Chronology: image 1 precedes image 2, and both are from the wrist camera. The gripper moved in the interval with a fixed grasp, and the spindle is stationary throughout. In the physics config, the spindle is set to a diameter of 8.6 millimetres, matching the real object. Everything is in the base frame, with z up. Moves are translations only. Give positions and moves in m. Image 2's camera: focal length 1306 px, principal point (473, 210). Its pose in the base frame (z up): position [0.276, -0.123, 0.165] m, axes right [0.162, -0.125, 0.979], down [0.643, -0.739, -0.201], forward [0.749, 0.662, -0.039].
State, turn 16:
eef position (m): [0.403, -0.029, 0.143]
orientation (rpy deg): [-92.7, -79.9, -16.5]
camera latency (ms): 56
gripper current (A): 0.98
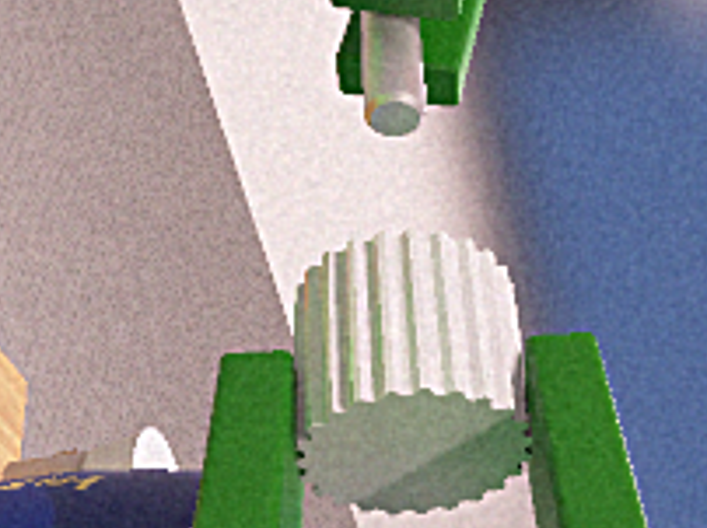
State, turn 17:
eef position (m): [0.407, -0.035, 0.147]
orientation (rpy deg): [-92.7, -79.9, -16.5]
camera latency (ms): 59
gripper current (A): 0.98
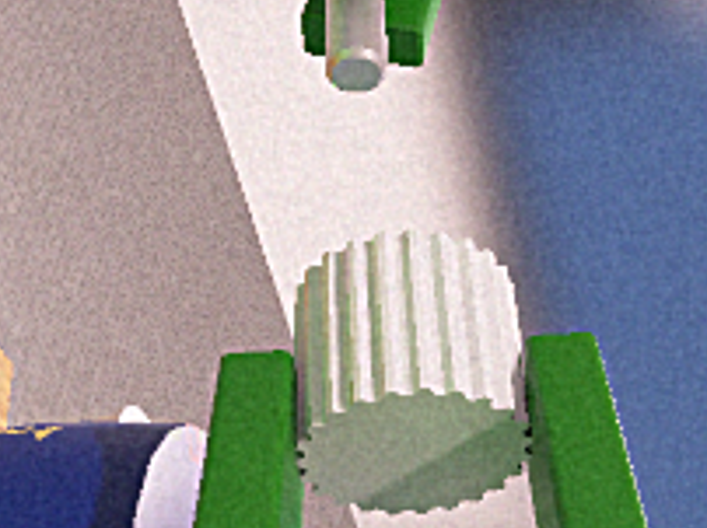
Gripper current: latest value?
0.98 A
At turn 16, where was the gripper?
[0.403, -0.029, 0.143]
